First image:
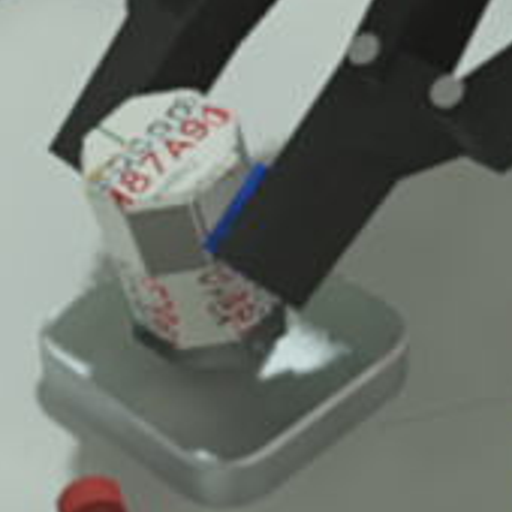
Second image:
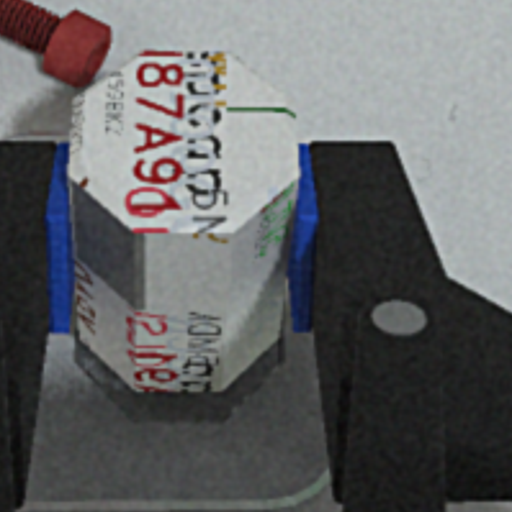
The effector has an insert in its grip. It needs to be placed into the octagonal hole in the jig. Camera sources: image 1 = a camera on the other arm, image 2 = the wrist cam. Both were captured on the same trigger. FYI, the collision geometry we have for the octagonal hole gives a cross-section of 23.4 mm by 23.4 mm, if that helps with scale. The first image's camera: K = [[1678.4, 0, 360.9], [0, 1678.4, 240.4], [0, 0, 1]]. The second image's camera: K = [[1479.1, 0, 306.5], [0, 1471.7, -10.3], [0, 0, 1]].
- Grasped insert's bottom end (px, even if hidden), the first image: (211,292)
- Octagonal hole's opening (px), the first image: (211,312)
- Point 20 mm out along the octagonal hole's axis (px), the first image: (205,213)
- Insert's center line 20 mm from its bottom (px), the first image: (180,208)
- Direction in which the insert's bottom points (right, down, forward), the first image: [0.15, 0.64, 0.75]
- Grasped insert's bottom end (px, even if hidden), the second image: (180,307)
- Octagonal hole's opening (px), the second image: (181,318)
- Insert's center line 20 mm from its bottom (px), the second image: (182,209)
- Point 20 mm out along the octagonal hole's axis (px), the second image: (181,264)
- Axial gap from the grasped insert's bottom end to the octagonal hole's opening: 4.3 mm
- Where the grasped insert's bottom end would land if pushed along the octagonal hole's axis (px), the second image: (180,318)
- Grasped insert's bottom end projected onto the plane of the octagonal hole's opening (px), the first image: (212,313)
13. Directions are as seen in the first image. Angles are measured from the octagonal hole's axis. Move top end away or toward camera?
away
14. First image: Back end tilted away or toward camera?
toward
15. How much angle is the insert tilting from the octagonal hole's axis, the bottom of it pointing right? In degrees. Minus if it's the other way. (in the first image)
11
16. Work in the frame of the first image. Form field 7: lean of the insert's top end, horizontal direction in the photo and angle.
Left, 11°
